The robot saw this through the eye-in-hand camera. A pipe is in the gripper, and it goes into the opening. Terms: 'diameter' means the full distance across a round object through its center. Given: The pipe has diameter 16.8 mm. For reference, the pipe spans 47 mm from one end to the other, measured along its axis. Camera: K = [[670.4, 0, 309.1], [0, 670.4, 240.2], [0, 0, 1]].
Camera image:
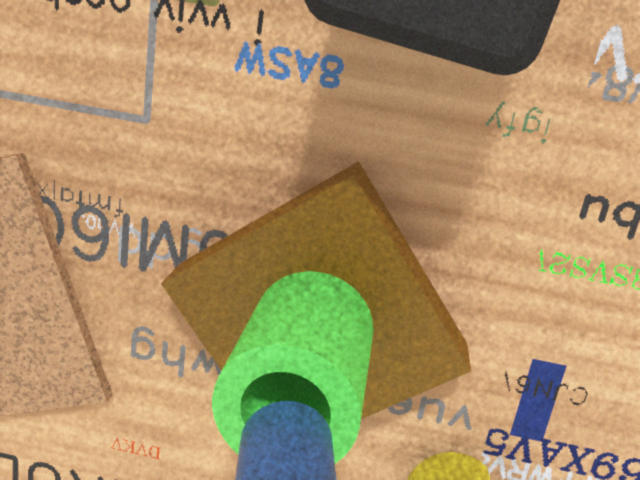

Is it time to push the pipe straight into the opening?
No. Swing the pipe's tail end 9° left and 6° to the far side, pivoting on its tip. Move the pipe 1.9 mm left and 2.2 mm to the near side. Then push it straight in.
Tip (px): (286, 442)
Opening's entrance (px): (285, 412)
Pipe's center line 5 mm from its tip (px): (286, 458)
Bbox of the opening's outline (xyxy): [240, 371, 330, 451]
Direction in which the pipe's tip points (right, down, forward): [-0.02, -0.27, 0.96]

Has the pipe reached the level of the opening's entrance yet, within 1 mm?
No
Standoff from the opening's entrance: 5.5 mm
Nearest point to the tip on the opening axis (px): (279, 429)
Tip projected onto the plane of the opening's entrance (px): (291, 424)
